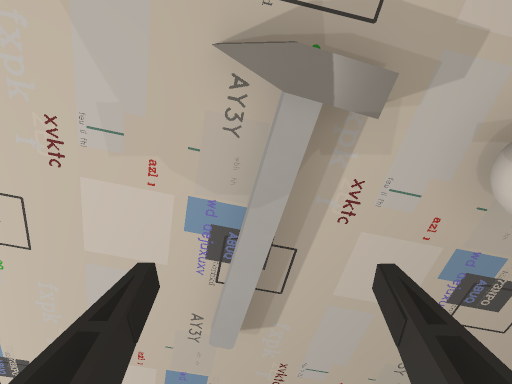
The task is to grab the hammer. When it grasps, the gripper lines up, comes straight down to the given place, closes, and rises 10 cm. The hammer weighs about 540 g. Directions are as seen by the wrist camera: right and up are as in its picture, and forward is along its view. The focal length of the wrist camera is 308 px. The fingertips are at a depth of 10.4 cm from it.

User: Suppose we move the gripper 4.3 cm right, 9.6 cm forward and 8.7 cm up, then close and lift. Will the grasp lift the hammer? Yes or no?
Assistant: Yes

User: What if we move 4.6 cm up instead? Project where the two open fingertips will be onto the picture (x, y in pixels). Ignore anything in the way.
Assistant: (157, 139) and (374, 138)

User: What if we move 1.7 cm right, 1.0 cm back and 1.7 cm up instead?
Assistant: (201, 227) and (441, 227)

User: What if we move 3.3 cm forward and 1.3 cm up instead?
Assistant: (181, 225) and (345, 225)

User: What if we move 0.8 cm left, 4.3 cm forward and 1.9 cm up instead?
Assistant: (169, 210) and (322, 210)

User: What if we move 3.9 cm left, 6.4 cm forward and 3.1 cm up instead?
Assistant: (123, 187) and (256, 186)

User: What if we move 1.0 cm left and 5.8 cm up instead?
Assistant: (128, 104) and (344, 102)

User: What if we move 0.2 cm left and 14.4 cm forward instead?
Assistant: (212, 227) and (303, 227)

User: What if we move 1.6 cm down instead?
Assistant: (158, 320) and (373, 322)
